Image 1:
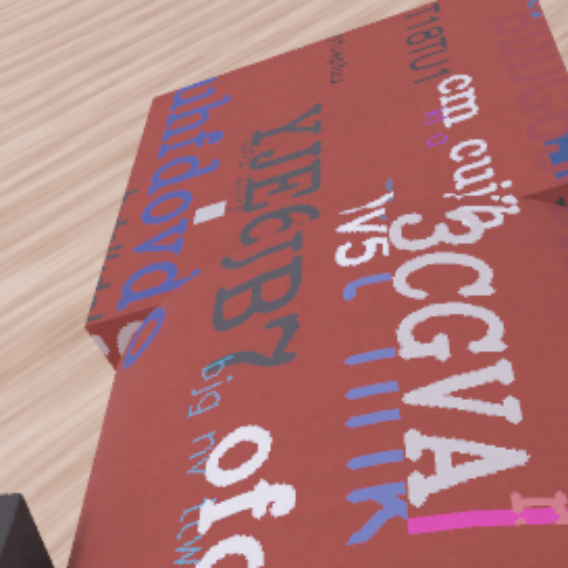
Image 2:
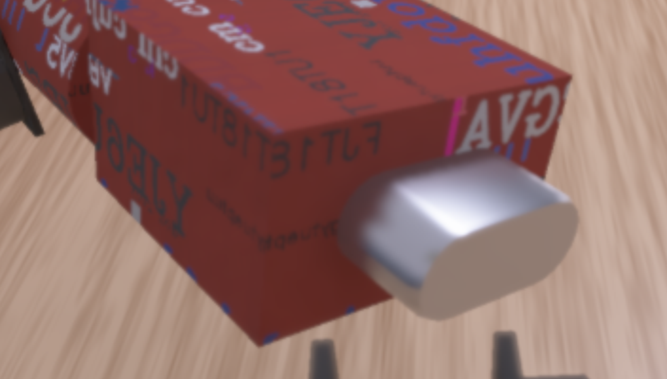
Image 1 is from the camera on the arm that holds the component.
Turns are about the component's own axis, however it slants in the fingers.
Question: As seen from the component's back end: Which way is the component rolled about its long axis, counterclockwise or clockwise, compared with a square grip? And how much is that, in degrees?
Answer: Counterclockwise, 16 degrees
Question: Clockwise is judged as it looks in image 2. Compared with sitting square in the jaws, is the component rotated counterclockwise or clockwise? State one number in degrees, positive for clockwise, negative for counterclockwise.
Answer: 16
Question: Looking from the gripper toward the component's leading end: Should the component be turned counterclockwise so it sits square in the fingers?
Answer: No
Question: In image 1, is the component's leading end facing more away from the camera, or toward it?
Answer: Away
